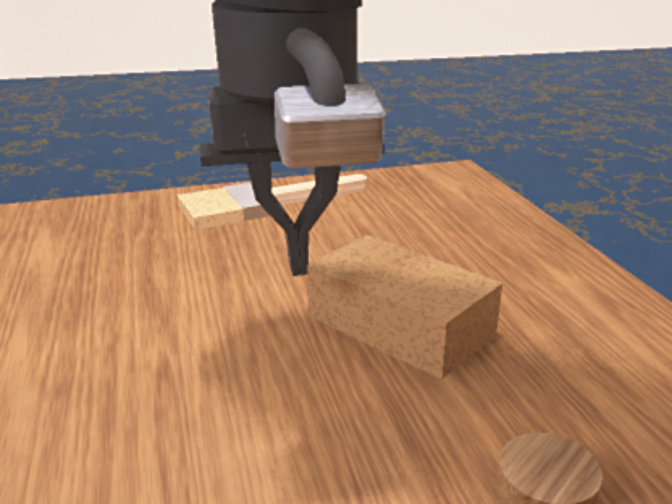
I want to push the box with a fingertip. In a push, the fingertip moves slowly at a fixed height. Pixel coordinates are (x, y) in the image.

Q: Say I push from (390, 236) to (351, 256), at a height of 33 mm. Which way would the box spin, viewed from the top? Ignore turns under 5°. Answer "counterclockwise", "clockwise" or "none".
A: counterclockwise
